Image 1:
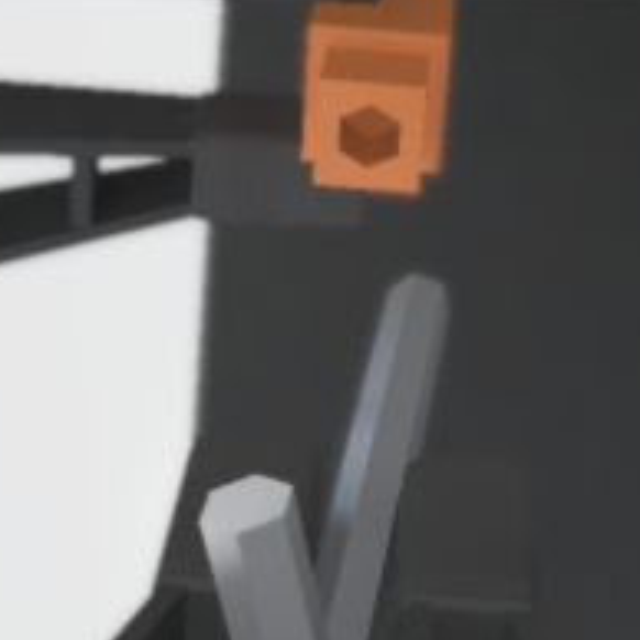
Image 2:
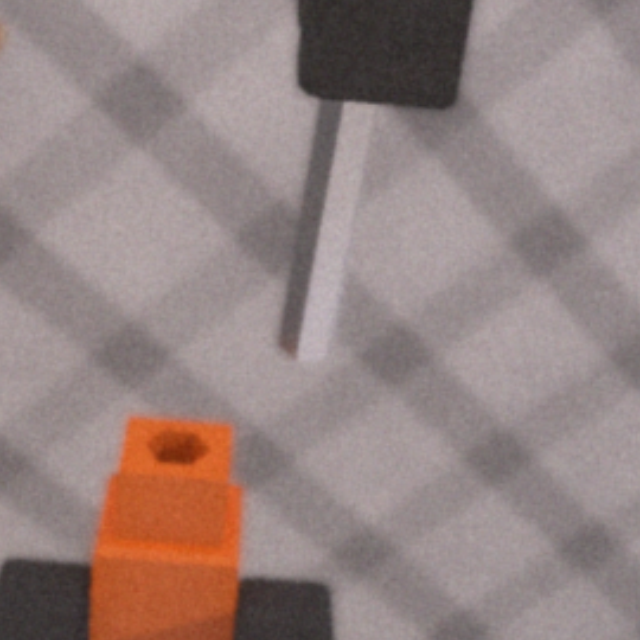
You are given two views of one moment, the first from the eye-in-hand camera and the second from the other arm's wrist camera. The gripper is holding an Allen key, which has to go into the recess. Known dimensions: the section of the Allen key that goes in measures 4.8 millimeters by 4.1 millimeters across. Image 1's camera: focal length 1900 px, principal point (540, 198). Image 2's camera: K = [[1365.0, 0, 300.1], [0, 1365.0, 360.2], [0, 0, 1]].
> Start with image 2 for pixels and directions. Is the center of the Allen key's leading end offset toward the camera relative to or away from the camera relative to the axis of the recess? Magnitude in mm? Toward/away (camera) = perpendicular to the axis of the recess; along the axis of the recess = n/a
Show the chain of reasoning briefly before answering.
Image 2: leading end at (303, 348), recess at (177, 447)
Image 1: leading end at (419, 298), recess at (369, 136)
Let g be the gap along the axis, d the offset away from image 2's camera, and s the offset to the right in image 2
s ≈ 9.4 mm
In image 2 it looks 8.7 mm out along the axis: 0.82 g + 0.57 d - 0.03 s = 8.7
In image 1 it looks 5.6 mm across the axis (right is positive): 1.0 d + 0.06 s = 5.6
Solving: g = 7.5 mm, d = 5.0 mm
Answer: 5.0 mm away
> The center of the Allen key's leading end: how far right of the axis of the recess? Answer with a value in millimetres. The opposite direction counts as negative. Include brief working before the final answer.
Leading end at (303, 348), recess at (177, 447)
Gap along the axis ≈ 7.4 mm
Pushed straight in, it lands at (293, 424)
Its miss has a component of 113.7 px right
Scale that way ≈ 12.15 px/mm
Offset = 113.7 / 12.15 = 9.4 mm
Answer: 9.4
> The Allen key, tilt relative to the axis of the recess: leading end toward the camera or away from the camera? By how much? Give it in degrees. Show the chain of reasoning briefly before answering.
If it were straight, the Allen key would be seen about 60° from end-on
It's seen about 56° from end-on
Its rear end leans 60 - 56 = 4° toward the camera, so its leading end points away from the camera
Answer: 4° away
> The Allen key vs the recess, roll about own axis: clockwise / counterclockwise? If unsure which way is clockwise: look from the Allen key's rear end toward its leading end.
Counterclockwise
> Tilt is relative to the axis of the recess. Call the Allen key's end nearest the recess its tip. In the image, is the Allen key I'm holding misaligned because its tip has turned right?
No
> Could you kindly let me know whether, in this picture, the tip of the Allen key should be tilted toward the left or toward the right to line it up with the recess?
The tip should be tilted toward the right.
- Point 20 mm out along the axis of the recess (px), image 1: (349, 258)
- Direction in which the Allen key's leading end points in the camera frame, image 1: [0.06, -0.46, 0.88]
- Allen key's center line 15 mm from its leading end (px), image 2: (334, 186)
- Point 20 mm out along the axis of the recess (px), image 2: (194, 222)
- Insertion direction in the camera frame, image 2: [-0.11, 0.85, 0.51]
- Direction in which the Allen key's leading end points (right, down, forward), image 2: [-0.15, 0.81, 0.57]
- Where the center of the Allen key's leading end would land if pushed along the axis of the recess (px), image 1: (423, 253)
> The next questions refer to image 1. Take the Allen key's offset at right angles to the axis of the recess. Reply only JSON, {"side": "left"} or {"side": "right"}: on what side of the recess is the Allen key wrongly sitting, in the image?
{"side": "right"}
